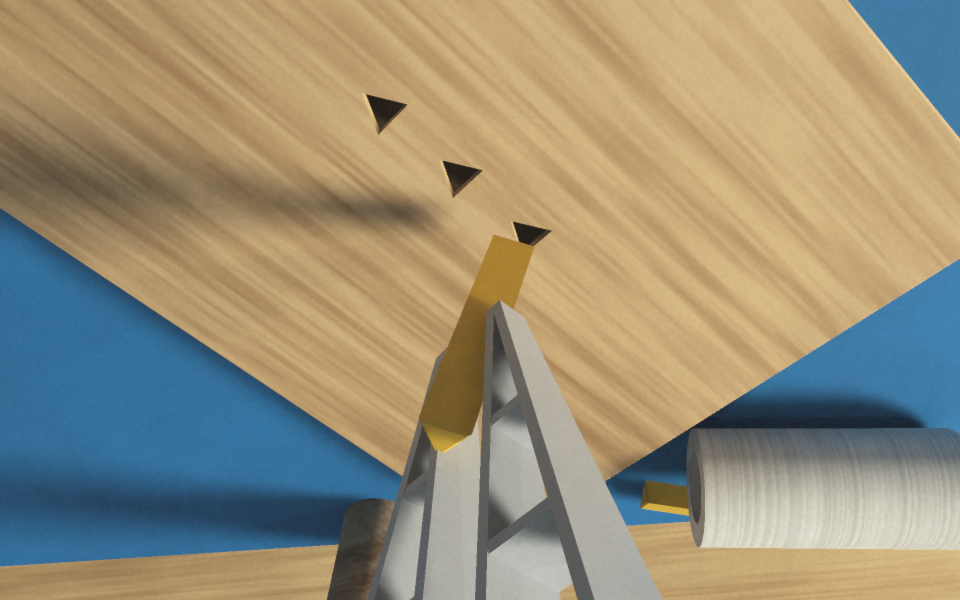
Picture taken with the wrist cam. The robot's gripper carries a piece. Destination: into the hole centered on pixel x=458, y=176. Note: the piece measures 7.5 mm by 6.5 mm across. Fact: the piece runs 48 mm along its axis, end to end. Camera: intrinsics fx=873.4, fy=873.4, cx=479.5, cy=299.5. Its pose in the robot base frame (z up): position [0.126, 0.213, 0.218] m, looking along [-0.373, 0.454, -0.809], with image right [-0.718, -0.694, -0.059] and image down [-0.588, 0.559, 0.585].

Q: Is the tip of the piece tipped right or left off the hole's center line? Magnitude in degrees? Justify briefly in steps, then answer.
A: Tip at (511,249)
30 mm back along its center line: (472,355)
If it were straight, that would be at (505,357)
The difference has a component of 33.3 px left
At about 6.68 px/mm, that's 33.3 / 6.68 = 5.0 mm
Its rear end leans asin(5.0 / 30) = 10° that way, so its tip points right
Answer: Right, 10°
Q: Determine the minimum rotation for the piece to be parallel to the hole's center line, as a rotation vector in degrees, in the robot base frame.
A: [7, -7, 0]
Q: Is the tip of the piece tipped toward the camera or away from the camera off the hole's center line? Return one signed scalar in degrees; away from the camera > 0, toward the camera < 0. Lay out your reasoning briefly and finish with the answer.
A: Tip at (511,249)
30 mm back along its center line: (472,355)
If it were straight, that would be at (505,357)
The difference has a component of 4.0 px away from the camera
At about 5.16 px/mm, that's 4.0 / 5.16 = 0.8 mm
Its rear end leans asin(0.8 / 30) = 2° that way, so its tip points toward the camera
Answer: -2
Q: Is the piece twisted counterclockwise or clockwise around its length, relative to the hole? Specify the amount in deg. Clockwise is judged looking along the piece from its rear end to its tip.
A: Counterclockwise, 2°
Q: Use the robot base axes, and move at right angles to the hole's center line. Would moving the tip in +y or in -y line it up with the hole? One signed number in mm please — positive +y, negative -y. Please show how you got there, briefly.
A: Move right ≈ -10.9 mm, along [-0.78, -0.63, 0.00]
Move away from the camera ≈ -8.3 mm, along [-0.63, 0.78, 0.00]
y: -10.9 × -0.63 + -8.3 × 0.78 = 0.4 mm
Answer: 0.4
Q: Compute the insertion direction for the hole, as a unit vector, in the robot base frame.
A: [0.00, 0.00, -1.00]
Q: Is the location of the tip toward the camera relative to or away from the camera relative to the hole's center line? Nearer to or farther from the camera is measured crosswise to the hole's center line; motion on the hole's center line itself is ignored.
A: Away
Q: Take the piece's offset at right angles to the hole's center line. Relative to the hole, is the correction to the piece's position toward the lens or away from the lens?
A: Toward the lens
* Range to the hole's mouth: 15.9 cm
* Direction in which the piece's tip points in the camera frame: [0.23, -0.58, 0.78]
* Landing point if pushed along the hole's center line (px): (513,222)
